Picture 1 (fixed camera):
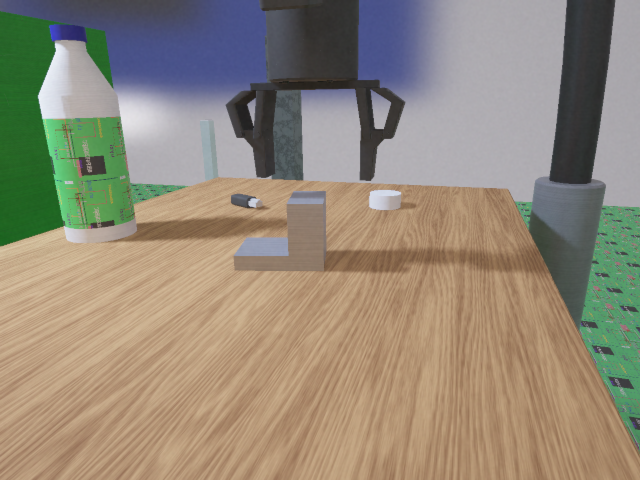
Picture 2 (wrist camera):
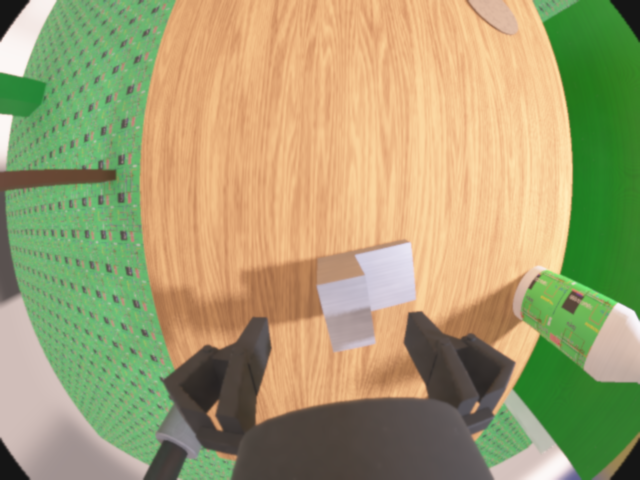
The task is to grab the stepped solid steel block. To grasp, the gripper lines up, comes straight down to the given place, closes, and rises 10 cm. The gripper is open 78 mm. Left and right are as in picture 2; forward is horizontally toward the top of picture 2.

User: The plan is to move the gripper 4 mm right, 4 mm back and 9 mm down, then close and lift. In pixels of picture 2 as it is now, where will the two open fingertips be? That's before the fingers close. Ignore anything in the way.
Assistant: (280, 330) and (406, 325)

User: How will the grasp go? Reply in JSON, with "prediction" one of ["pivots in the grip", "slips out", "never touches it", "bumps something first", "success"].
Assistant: {"prediction": "never touches it"}
